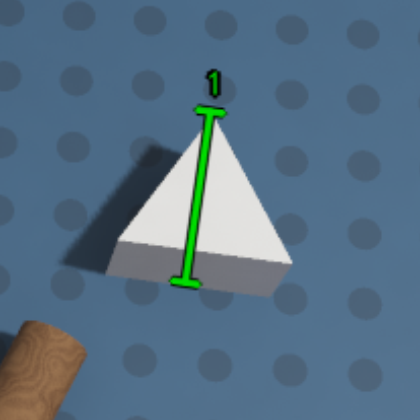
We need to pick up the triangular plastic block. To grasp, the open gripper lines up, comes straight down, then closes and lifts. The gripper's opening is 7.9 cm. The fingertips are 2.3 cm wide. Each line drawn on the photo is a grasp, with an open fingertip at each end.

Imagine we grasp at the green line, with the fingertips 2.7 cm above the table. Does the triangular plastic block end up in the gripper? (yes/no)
yes
